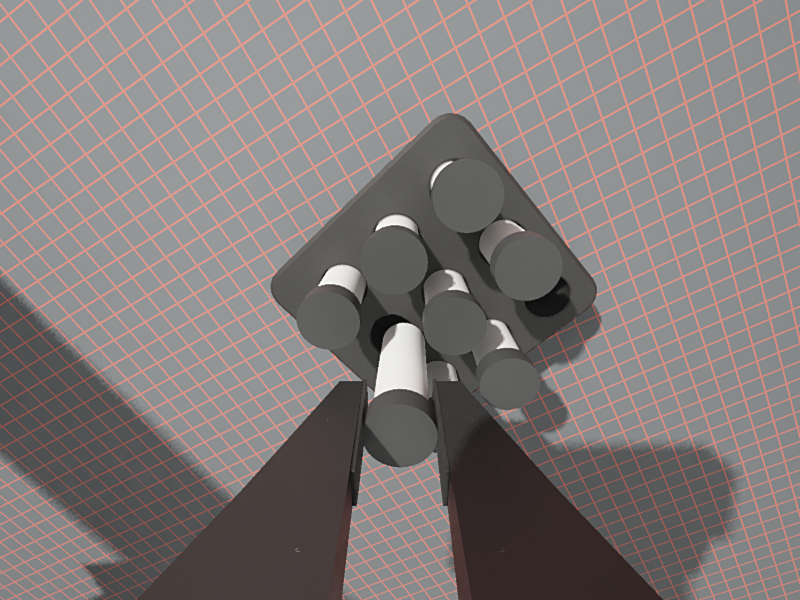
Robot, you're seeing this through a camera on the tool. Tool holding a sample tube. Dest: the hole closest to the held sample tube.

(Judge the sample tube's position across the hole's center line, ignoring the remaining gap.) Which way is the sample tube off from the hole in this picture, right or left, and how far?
Right, 4.2 mm
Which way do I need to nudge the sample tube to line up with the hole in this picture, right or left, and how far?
Left, 4.2 mm
